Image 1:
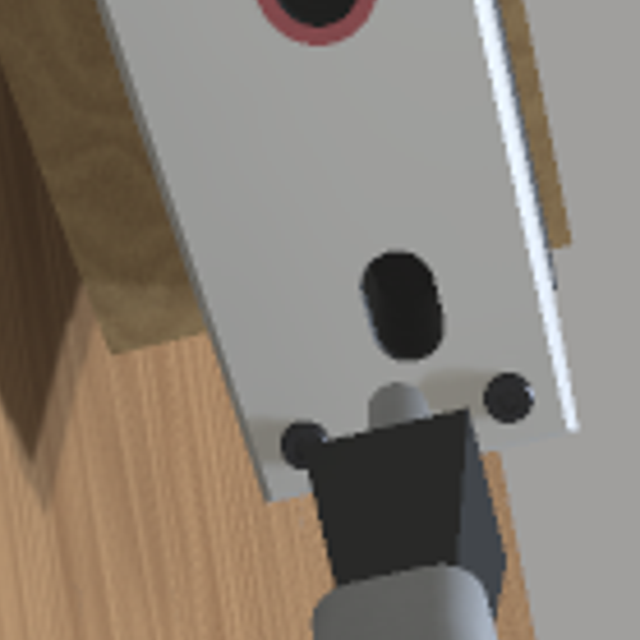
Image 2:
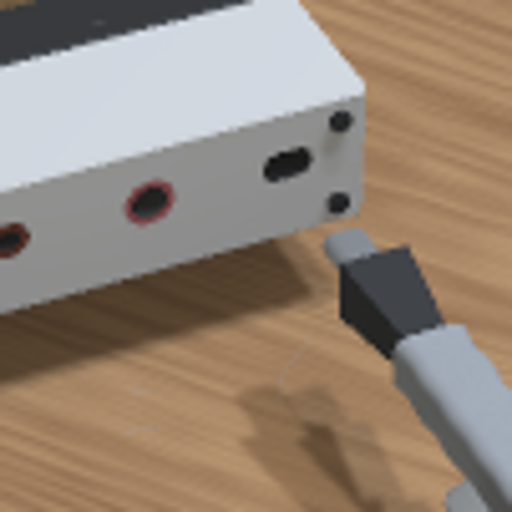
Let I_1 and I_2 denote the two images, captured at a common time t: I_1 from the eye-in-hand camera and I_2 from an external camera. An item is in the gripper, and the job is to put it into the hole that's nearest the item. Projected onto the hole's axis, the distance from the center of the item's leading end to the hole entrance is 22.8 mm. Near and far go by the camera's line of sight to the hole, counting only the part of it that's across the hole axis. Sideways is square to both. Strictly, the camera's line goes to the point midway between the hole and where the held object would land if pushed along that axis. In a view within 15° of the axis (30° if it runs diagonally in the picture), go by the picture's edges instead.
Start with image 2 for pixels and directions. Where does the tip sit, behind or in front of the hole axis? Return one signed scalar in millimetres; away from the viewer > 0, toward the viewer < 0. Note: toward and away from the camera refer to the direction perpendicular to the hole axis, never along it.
0.3

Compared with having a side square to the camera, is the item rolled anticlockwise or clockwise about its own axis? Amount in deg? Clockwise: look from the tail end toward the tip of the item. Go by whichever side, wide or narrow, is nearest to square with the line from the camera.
Hard to tell from this view: probably between 59.0 degrees clockwise and 22.0 degrees clockwise. A closer look or another angle would help.

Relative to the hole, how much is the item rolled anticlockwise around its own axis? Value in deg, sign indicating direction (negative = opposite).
0.0
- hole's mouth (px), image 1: (403, 307)
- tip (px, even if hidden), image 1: (403, 429)
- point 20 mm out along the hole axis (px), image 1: (407, 412)
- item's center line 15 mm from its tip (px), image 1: (407, 524)
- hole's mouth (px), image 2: (287, 164)
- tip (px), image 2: (342, 240)
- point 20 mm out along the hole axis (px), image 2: (336, 229)
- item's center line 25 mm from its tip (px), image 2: (406, 325)
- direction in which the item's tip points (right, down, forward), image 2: [-0.34, -0.54, 0.77]
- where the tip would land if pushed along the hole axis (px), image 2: (287, 166)
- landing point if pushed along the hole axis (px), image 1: (398, 307)
